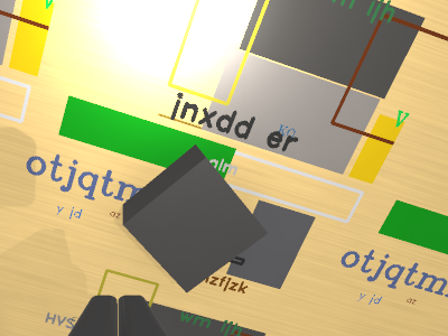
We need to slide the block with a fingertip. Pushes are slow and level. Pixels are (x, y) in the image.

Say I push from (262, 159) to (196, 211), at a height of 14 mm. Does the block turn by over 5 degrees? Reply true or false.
false
